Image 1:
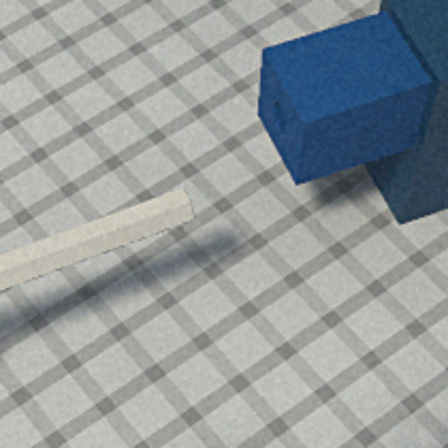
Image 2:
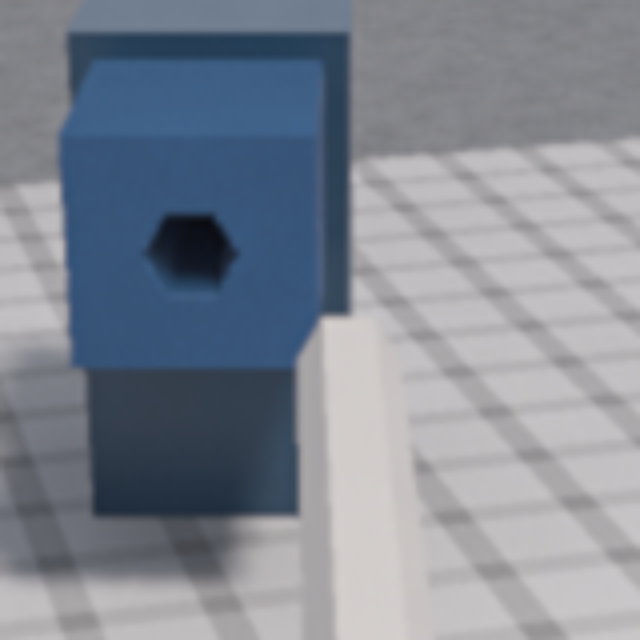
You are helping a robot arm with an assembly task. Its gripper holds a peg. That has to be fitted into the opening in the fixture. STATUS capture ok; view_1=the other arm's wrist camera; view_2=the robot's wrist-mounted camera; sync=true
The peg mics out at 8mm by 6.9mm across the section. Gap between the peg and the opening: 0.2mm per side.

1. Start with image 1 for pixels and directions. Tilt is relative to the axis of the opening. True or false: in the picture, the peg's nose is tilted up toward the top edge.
True

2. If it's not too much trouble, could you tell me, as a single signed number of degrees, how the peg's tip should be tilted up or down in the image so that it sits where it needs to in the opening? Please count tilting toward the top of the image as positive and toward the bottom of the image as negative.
-2.0°

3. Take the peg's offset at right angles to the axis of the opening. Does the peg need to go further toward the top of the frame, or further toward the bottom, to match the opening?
Further toward the top

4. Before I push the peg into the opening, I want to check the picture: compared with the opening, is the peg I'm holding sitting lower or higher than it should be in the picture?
lower

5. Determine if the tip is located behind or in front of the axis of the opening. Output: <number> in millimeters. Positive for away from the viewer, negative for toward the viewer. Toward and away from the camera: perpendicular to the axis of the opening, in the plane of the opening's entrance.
-8.5

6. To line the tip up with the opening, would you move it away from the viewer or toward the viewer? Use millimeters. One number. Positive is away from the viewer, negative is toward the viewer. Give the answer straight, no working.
8.5

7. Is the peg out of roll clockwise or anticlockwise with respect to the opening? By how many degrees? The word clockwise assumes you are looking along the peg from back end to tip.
0.0°

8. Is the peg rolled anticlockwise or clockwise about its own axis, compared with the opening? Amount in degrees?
0.0°
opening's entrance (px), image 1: [279, 118]
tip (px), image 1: [188, 204]
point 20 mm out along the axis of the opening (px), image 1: [196, 145]
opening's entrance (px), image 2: [190, 255]
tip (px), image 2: [348, 358]
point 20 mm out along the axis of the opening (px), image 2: [173, 329]
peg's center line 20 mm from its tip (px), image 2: [355, 457]
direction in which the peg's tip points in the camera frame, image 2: [-0.04, -0.44, 0.90]
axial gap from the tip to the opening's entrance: 27.4 mm
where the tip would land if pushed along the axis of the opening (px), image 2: [351, 253]
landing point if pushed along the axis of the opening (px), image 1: [305, 165]
